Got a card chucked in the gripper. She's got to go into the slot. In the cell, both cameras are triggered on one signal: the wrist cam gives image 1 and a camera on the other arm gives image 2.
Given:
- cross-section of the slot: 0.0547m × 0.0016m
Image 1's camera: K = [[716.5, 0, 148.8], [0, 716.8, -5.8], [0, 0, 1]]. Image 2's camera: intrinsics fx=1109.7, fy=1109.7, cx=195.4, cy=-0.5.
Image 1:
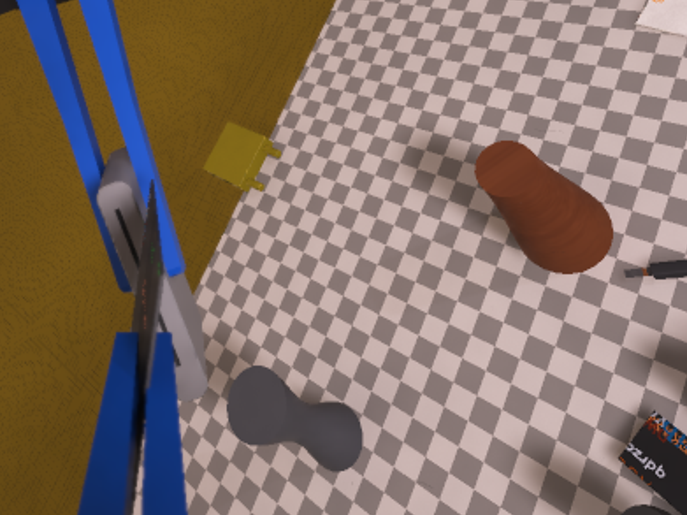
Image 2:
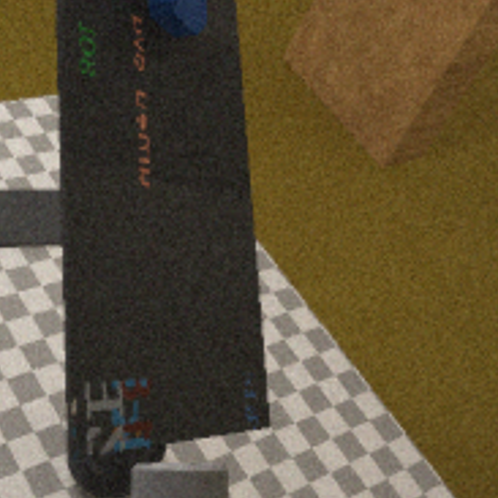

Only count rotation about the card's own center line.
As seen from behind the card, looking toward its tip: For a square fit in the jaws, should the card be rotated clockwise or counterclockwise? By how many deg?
Counterclockwise, 8°

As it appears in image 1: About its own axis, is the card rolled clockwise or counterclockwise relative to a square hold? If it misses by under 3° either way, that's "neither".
Clockwise

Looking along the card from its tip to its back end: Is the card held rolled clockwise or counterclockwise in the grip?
Counterclockwise
